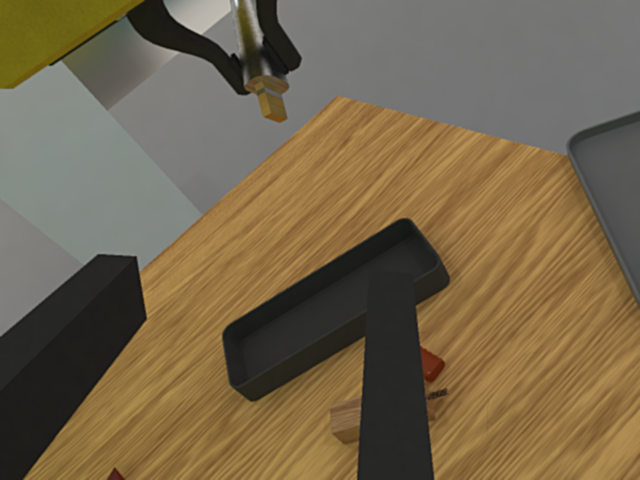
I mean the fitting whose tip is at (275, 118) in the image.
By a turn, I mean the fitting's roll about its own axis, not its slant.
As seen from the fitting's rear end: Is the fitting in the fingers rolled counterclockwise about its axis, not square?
no
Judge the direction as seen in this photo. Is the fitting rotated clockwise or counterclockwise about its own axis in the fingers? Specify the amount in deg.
7° counterclockwise
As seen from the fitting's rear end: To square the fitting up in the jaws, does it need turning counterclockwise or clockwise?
counterclockwise
